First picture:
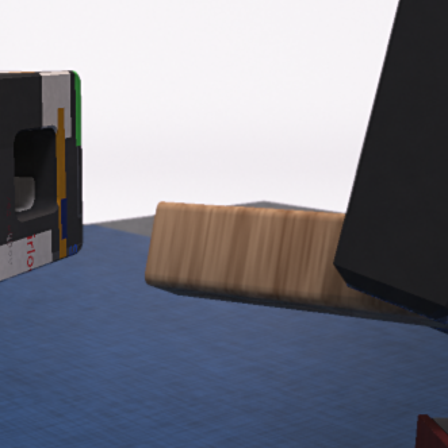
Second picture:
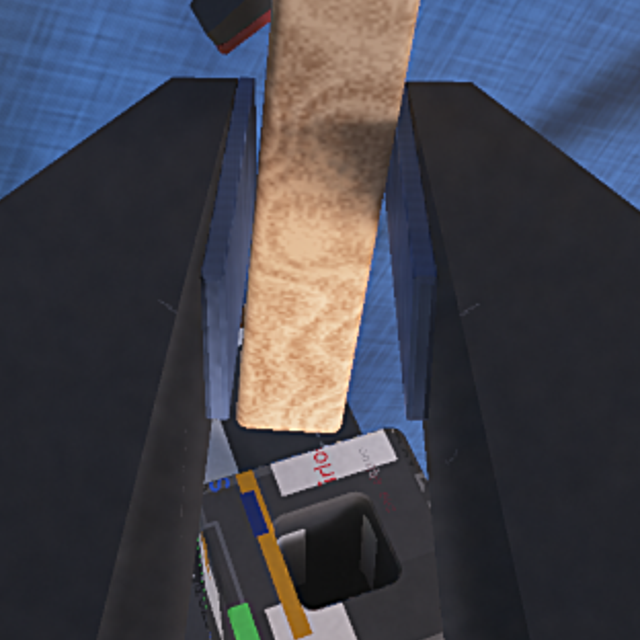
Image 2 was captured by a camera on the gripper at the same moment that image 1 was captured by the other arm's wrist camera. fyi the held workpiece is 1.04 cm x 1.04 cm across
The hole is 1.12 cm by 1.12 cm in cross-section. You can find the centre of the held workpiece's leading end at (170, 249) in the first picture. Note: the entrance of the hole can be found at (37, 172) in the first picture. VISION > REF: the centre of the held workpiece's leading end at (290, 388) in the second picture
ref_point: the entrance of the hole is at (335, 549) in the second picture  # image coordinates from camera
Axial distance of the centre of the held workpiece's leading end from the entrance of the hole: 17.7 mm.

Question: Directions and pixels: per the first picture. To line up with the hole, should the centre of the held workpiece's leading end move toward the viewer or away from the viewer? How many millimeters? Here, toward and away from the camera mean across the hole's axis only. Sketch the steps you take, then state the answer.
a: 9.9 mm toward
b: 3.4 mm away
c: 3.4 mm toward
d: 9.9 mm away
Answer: The first picture: tip at (170, 249), hole at (37, 172)
The second picture: tip at (290, 388), hole at (335, 549)
Let g be the gap along the axis, d the offset away from the first picture's camera, and s the offset downward in the first picture
s ≈ 8.6 mm
In the first picture it looks 16.9 mm out along the axis: 0.87 g + 0.5 d - 0.02 s = 16.9
In the second picture it looks -5.2 mm across the axis (right is positive): -0.98 d - 0.22 s = -5.2
Solving: g = 17.7 mm, d = 3.4 mm
So: c
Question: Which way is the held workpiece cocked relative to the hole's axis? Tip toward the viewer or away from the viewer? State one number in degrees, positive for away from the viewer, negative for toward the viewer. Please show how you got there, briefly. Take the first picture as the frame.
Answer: Tip at (170, 249)
10 mm back along its center line: (244, 256)
If it were straight, that would be at (247, 255)
The difference has a component of 2.7 px toward the viewer
At about 2.76 px/mm, that's 2.7 / 2.76 = 1.0 mm
Its back end leans asin(1.0 / 10) = 6° that way, so its tip points away from the viewer
So: 6
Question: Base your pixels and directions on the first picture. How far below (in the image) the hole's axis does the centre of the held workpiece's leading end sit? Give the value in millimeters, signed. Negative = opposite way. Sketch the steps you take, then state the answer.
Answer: Tip at (170, 249), hole at (37, 172)
Gap along the axis ≈ 17.7 mm
Pushed straight in, it lands at (46, 238)
Its miss has a component of 65.5 px toward the bottom of the picture
Scale that way ≈ 7.6 px/mm
Offset = 65.5 / 7.6 = 8.6 mm
So: 8.6
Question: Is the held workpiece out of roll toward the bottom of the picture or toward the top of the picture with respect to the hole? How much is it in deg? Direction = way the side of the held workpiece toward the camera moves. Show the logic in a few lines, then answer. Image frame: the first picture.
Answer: Across its tip, its midline runs from (163, 290) to (176, 208)
Matched to the hole, that would run from (170, 289) to (169, 207)
So it's rolled about 21° toward the top of the picture
So: 21° up
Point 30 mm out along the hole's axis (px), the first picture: (262, 183)
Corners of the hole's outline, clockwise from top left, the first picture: (14, 133), (57, 126), (59, 208), (16, 221)
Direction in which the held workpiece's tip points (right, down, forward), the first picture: [-0.81, -0.08, 0.59]
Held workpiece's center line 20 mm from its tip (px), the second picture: (308, 248)
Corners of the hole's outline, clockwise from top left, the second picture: (269, 521), (364, 490), (403, 577), (303, 613)
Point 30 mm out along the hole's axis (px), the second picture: (341, 375)
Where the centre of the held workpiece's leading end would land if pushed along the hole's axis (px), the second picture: (291, 484)
